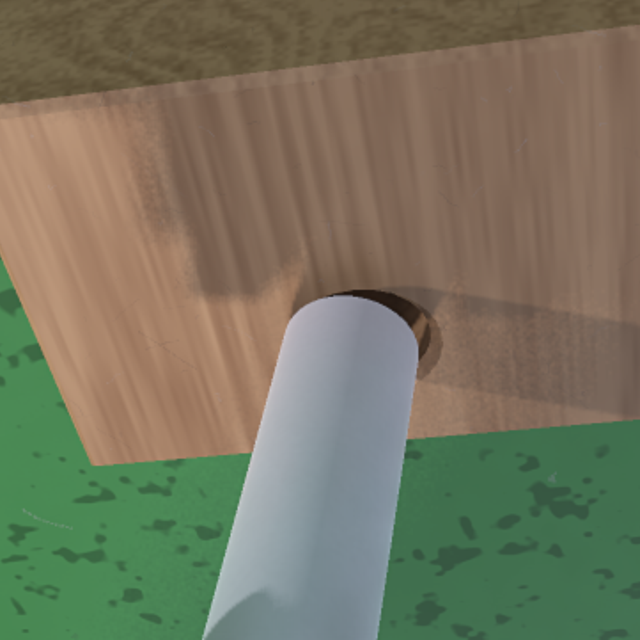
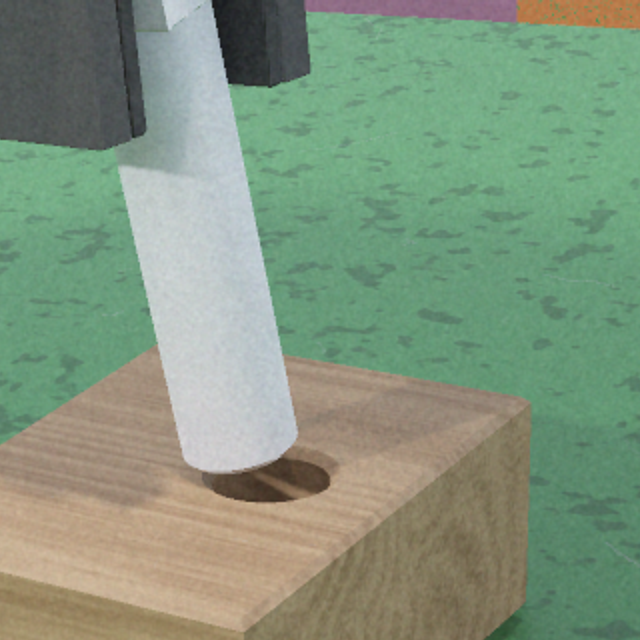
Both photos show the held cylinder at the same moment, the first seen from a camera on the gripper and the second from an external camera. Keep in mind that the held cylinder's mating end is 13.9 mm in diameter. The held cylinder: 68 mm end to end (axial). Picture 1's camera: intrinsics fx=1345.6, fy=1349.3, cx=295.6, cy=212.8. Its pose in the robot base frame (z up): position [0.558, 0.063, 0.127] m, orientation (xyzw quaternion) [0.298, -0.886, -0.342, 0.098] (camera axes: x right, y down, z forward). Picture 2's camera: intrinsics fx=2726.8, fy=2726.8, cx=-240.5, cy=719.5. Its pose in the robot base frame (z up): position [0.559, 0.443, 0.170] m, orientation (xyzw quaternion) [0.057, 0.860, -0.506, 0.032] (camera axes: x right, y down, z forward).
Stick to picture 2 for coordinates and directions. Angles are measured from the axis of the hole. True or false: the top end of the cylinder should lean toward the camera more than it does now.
False
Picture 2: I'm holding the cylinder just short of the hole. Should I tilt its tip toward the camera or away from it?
Toward the camera.
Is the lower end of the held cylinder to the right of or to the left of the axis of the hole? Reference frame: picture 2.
left
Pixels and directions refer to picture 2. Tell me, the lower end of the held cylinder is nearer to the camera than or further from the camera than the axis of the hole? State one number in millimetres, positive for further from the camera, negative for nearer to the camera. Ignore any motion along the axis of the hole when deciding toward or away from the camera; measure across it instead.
+1.2
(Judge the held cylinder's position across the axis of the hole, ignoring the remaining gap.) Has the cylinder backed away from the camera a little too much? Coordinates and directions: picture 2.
Yes
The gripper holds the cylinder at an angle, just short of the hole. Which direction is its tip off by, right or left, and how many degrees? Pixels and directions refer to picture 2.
Right, 9.1 degrees
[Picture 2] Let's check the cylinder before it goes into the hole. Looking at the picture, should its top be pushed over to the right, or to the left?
Right
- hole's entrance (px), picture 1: (364,345)
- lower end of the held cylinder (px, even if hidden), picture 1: (352,342)
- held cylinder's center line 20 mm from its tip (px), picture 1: (321,488)
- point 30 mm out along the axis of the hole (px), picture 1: (366,593)
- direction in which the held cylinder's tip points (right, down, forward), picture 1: [0.17, -0.59, 0.79]
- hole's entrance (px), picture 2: (271,473)
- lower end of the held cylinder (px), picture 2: (241,449)
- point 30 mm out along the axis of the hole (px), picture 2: (265,236)
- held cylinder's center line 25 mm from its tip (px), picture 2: (201,261)
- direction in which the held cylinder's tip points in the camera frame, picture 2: [0.27, 0.83, 0.49]
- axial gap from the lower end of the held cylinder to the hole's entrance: 2.7 mm
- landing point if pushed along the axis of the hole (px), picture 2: (242,470)
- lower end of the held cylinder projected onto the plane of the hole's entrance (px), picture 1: (352,322)
